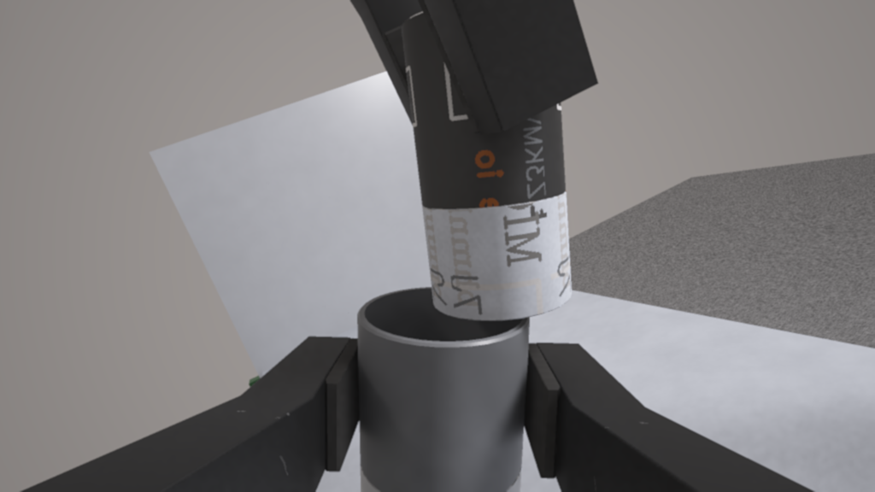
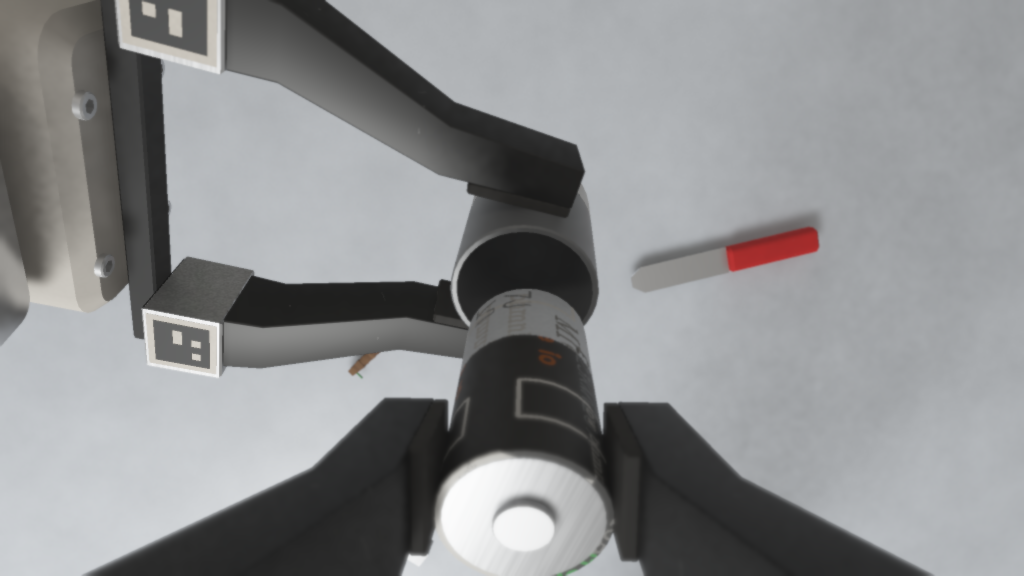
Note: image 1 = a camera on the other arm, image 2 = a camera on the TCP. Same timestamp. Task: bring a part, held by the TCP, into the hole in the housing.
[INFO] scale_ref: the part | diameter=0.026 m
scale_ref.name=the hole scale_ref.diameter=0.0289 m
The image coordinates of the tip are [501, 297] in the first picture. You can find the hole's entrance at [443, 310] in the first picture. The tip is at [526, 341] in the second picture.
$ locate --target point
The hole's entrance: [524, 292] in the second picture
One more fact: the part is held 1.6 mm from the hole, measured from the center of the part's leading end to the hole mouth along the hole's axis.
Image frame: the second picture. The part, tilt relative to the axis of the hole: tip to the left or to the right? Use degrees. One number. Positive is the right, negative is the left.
-1

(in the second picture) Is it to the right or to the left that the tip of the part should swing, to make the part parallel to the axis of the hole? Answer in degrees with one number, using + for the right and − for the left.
+1

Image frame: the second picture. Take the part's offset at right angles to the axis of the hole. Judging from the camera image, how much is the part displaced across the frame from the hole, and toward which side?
1 mm toward the right

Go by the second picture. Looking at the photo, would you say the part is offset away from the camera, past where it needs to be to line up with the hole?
Yes

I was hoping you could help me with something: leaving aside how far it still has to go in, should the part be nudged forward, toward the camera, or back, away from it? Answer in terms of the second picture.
forward

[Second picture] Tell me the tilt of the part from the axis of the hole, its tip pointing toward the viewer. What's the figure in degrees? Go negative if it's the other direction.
-7

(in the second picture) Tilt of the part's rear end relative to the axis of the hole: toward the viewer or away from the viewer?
toward
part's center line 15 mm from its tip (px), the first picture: [494, 219]
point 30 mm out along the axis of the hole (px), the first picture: [446, 144]
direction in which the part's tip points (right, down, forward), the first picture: [0.11, 0.97, 0.21]
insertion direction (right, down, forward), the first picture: [-0.01, 0.98, 0.21]
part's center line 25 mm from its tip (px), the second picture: [525, 412]
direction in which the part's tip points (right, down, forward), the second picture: [0.03, -0.43, 0.90]
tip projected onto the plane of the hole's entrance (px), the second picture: [526, 336]
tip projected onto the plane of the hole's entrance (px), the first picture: [500, 305]
